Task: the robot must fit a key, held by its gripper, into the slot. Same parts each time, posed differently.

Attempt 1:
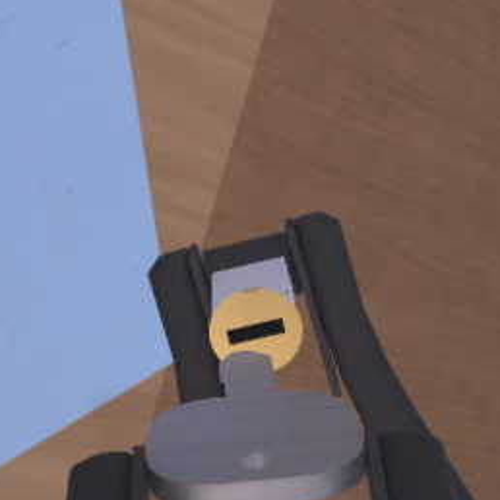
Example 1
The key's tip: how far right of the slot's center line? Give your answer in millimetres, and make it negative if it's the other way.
-2

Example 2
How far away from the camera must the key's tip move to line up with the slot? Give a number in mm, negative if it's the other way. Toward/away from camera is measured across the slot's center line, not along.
0

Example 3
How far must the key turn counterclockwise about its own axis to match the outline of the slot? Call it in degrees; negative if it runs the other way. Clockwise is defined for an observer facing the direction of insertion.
+9

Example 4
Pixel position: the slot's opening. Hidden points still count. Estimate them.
(255, 331)

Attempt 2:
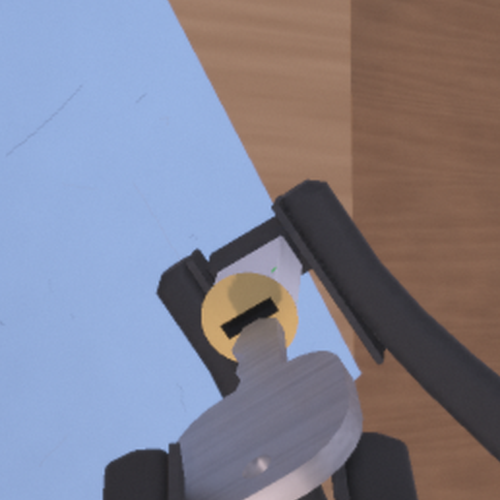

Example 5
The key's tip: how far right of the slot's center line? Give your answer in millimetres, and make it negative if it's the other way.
+1

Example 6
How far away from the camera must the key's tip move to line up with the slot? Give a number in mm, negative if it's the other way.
-1

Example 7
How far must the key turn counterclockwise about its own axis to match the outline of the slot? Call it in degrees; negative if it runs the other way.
+1

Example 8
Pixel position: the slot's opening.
(249, 318)
